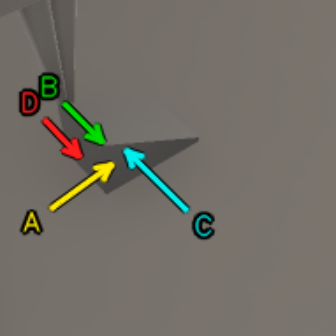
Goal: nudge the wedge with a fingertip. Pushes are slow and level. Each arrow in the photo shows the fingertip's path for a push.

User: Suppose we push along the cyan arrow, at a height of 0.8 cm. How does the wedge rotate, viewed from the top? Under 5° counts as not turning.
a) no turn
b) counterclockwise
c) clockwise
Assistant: a
